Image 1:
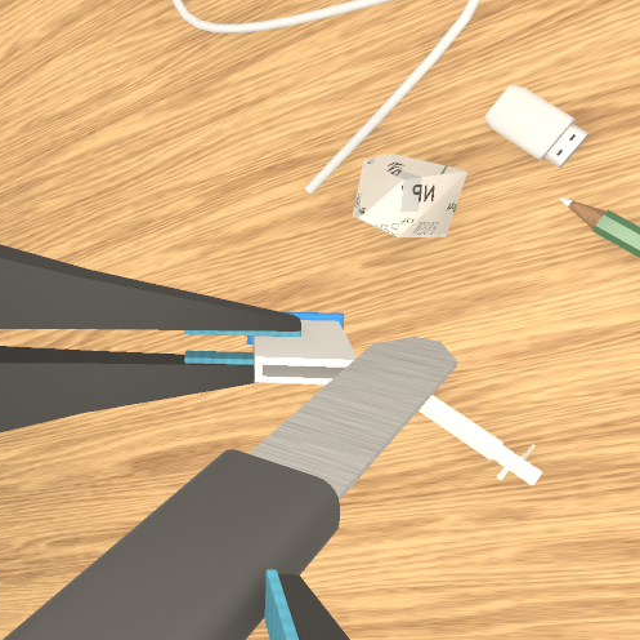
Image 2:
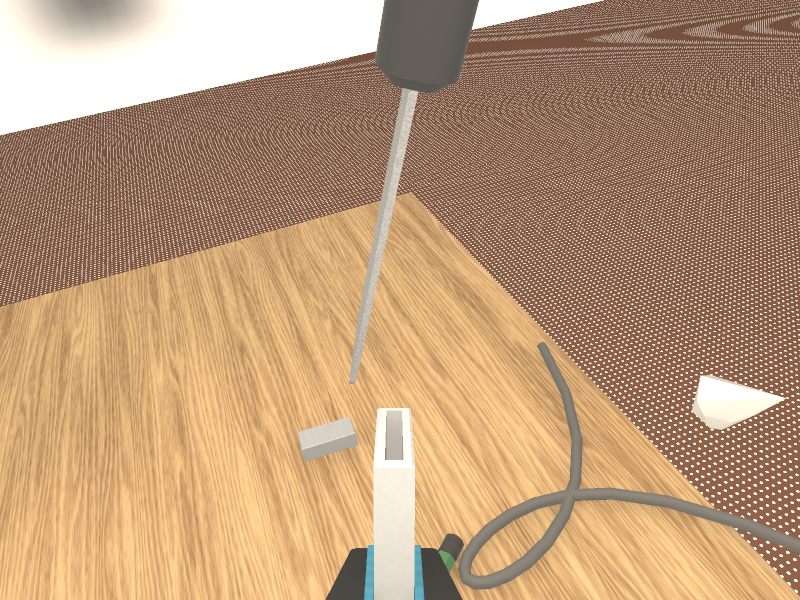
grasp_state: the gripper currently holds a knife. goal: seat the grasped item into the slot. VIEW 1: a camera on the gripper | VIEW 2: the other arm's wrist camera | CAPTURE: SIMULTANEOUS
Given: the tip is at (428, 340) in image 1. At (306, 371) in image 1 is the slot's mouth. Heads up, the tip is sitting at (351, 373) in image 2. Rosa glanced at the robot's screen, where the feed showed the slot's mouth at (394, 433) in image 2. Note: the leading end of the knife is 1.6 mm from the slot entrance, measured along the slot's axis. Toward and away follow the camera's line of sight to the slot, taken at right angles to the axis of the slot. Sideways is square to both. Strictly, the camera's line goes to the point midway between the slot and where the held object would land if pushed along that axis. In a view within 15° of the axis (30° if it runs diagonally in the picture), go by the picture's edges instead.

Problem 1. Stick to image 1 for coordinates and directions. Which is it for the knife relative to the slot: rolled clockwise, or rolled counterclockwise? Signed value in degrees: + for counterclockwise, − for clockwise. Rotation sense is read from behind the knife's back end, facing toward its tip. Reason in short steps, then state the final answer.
Across its tip, its midline runs from (415, 337) to (440, 342)
Matched to the slot, that would run from (415, 337) to (440, 342)
So it's rolled about 0°
Final answer: 0
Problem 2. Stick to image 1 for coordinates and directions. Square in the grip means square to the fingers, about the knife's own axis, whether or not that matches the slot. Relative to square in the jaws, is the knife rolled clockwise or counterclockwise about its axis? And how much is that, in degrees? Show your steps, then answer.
Across its tip, its midline runs from (415, 337) to (440, 342)
Square in the fingers, that would run from (415, 336) to (440, 344)
So it's rolled about 6° counterclockwise
Final answer: Counterclockwise, 6°
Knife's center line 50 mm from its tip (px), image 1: (318, 449)
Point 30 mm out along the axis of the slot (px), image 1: (318, 418)
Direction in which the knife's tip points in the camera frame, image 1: [0.63, -0.30, 0.71]
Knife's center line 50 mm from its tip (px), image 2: (398, 144)
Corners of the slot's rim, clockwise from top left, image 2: (386, 410), (401, 410), (403, 460), (384, 460)
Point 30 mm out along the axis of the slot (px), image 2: (394, 240)
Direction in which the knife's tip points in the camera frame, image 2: [-0.18, 0.71, 0.68]
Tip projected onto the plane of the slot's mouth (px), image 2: (351, 381)
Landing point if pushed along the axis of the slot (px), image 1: (426, 338)
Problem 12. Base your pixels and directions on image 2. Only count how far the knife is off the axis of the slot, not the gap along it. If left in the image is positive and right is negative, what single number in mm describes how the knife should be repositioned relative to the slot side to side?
-7.2 mm
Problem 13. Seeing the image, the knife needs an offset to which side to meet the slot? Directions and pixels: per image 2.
The right
